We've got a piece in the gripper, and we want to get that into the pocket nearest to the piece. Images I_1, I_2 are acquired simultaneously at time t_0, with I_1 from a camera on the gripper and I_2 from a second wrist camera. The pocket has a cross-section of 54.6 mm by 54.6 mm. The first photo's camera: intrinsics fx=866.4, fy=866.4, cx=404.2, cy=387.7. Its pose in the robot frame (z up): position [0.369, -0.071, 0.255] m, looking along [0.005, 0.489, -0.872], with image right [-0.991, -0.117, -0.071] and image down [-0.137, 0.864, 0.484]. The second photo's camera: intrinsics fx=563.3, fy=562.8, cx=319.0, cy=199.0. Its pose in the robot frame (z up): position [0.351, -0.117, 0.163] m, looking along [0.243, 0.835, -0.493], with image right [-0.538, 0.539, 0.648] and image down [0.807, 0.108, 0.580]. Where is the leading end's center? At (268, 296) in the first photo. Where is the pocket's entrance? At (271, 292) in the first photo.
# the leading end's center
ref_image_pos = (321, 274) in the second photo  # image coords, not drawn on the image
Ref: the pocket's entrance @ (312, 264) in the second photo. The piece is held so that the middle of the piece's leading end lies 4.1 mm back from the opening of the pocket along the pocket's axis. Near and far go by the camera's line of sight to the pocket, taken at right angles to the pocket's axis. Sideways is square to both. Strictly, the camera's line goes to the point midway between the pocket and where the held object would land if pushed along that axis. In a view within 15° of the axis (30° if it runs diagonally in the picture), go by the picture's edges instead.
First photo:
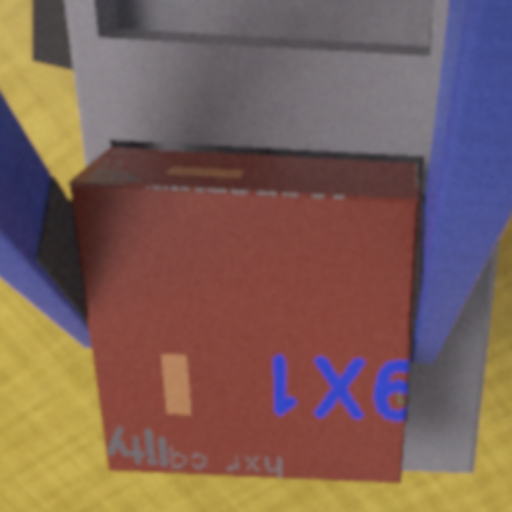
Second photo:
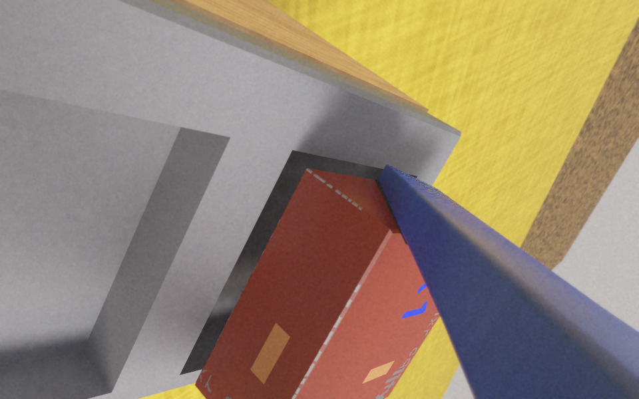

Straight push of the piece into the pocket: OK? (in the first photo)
Not yet. Move the piece 1.1 mm further from the camera. Then slide it straight in.
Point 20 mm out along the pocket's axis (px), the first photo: (255, 339)
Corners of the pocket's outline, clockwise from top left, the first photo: (109, 139), (424, 156), (407, 421), (139, 410)
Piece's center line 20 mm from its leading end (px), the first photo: (251, 344)
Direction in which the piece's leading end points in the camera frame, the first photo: [0.00, -0.49, 0.87]
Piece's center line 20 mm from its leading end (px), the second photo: (384, 329)
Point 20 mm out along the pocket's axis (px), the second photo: (373, 316)
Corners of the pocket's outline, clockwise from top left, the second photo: (292, 150), (417, 176), (324, 337), (179, 375)
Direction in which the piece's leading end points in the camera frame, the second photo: [-0.68, -0.52, 0.51]
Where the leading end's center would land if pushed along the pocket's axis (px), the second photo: (309, 264)
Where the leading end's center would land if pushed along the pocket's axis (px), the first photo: (271, 287)

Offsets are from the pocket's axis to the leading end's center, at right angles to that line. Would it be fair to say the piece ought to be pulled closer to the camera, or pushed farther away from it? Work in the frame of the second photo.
pushed

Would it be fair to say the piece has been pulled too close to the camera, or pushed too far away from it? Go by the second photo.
pulled
